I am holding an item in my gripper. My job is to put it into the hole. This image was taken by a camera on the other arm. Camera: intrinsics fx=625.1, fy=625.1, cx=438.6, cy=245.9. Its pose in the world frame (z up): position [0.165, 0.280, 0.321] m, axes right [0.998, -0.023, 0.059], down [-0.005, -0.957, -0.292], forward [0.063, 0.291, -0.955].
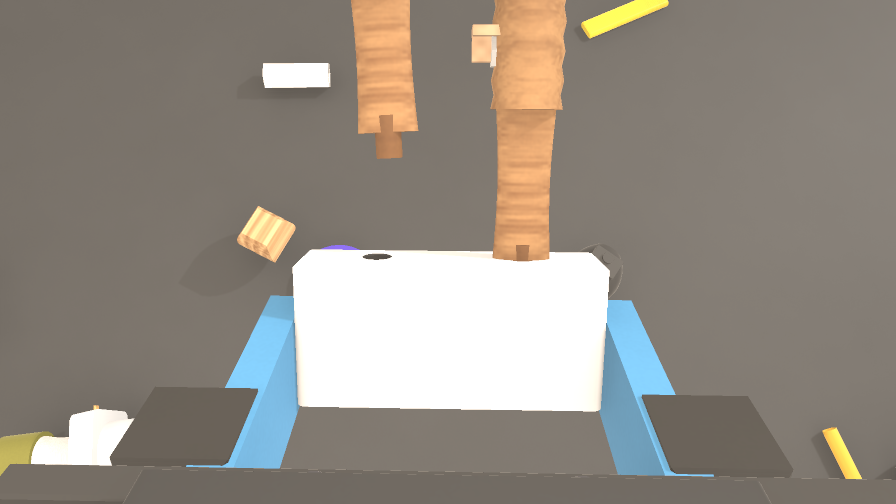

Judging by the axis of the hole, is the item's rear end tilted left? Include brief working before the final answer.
Tip at (389, 158)
20 mm back along its center line: (383, 45)
If it were straight, that would be at (388, 44)
The difference has a component of 5.6 px left
At about 5.63 px/mm, that's 5.6 / 5.63 = 1.0 mm
Its rear end leans asin(1.0 / 20) = 3° that way, so its tip points right
=> Yes

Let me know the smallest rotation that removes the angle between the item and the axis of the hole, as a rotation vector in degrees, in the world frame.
[3, 1, -3]

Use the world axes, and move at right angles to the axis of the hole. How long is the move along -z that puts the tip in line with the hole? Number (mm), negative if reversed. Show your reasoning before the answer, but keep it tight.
Move right ≈ -2.5 mm, along [1.00, 0.01, -0.02]
Move to the far side ≈ 3.2 mm, along [-0.03, 0.48, -0.88]
z: -2.5 × -0.02 + 3.2 × -0.88 = -2.8 mm
=> 2.8

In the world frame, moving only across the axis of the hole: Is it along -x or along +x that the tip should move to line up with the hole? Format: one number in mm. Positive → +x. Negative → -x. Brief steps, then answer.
Move right ≈ -2.5 mm, along [1.00, 0.01, -0.02]
Move to the far side ≈ 3.2 mm, along [-0.03, 0.48, -0.88]
x: -2.5 × 1.0 + 3.2 × -0.03 = -2.6 mm
=> -2.6

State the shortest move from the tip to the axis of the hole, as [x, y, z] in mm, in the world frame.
[-2.6, 1.5, -2.8]

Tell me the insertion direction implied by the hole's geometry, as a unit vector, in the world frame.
[0.00, -0.88, -0.48]

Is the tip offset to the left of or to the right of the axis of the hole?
Right
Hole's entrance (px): (377, 256)
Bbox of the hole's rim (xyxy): [363, 253, 390, 259]
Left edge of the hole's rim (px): (363, 256)
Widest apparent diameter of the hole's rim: 27 px
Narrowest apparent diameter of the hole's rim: 6 px
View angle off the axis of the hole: 78°
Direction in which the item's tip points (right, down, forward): [0.05, 0.99, 0.15]
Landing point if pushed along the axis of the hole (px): (390, 260)
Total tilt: 4°
